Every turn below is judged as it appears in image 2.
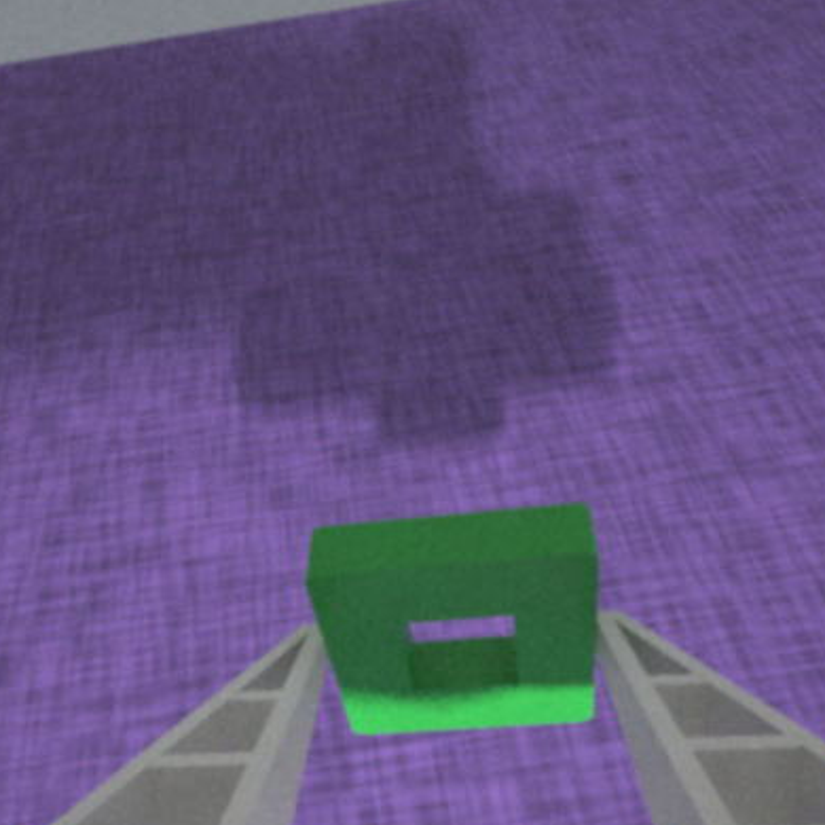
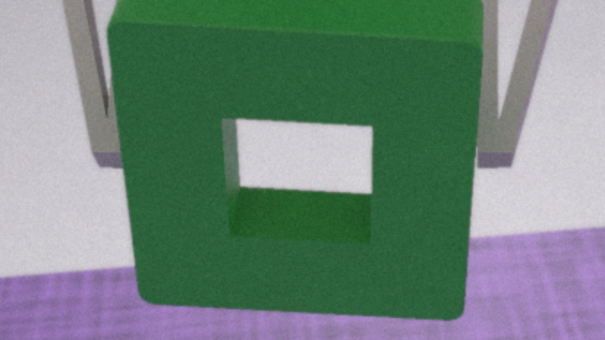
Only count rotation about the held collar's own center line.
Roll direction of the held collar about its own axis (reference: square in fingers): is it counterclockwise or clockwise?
clockwise
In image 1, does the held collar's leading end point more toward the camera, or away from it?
away
